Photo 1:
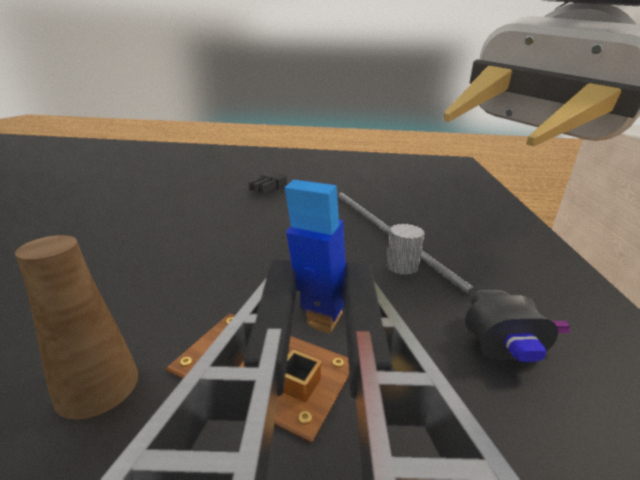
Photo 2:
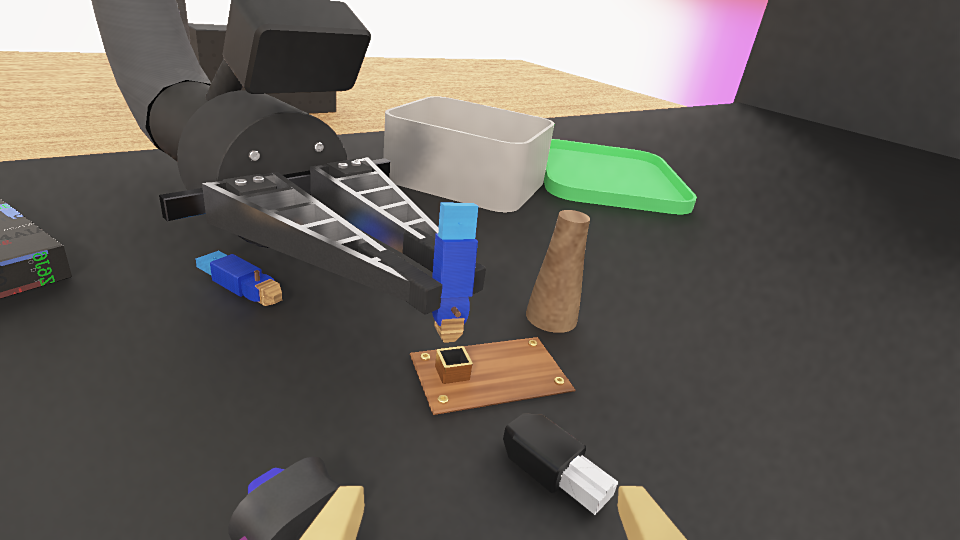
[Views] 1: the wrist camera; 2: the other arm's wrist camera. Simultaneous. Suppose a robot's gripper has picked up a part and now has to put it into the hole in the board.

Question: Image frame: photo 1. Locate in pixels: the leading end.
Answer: (326, 327)

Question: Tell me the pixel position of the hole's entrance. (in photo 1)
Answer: (299, 366)

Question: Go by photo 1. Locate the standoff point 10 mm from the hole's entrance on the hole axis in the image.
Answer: (298, 345)

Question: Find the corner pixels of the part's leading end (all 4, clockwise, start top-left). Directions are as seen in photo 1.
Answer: (323, 320), (334, 324), (329, 333), (317, 329)

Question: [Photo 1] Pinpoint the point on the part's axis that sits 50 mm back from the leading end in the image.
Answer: (311, 199)

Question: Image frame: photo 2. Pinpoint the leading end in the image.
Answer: (447, 339)

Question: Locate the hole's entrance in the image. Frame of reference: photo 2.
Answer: (454, 356)

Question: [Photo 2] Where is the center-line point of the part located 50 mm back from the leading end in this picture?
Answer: (458, 214)

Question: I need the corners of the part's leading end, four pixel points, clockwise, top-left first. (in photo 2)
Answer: (440, 337), (451, 336), (454, 341), (443, 342)

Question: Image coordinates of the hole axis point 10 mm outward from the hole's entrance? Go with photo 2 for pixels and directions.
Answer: (456, 337)

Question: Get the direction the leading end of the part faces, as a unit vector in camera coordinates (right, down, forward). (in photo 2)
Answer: [-0.10, 0.94, 0.31]

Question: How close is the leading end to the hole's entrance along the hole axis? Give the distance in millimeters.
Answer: 15 mm

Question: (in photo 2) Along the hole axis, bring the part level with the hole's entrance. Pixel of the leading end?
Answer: (444, 369)

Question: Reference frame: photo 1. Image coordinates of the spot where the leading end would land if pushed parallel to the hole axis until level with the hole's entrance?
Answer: (324, 359)

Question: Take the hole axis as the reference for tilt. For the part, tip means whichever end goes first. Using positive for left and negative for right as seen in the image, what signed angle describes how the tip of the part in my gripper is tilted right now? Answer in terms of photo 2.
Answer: -2°

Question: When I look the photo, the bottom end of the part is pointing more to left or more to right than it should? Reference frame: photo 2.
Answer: right

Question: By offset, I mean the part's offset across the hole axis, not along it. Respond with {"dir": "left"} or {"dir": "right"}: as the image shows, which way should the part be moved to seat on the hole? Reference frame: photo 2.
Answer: {"dir": "right"}

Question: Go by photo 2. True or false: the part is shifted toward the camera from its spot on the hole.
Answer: True

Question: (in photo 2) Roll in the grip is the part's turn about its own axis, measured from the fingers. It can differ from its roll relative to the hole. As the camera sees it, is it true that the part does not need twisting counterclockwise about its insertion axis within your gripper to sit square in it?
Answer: No

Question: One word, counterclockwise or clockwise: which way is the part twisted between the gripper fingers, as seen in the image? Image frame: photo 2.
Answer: clockwise

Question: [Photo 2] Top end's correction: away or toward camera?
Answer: toward
